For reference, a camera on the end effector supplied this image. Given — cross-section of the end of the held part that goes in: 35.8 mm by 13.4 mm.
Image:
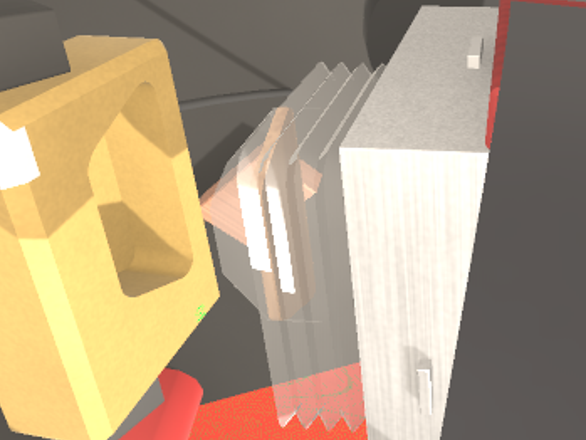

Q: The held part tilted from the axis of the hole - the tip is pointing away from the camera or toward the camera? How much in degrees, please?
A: Toward, 4°

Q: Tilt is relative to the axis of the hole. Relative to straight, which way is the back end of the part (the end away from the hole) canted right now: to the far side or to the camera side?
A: Far side

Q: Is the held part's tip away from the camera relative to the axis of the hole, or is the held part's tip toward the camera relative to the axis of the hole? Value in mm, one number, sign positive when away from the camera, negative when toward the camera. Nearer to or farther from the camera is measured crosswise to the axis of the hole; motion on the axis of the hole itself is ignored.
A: -2

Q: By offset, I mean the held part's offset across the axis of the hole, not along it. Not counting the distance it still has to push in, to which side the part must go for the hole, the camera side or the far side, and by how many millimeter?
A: To the far side, 2 mm.

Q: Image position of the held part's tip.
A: (227, 227)

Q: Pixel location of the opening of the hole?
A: (143, 204)

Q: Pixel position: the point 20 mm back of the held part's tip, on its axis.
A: (354, 233)

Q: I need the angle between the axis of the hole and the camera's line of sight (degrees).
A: 53°

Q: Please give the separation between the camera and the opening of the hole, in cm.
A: 11.1 cm

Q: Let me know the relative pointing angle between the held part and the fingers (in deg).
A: 90°

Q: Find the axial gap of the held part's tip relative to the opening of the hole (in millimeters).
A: 17 mm

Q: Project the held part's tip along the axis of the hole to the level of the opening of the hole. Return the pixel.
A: (129, 216)
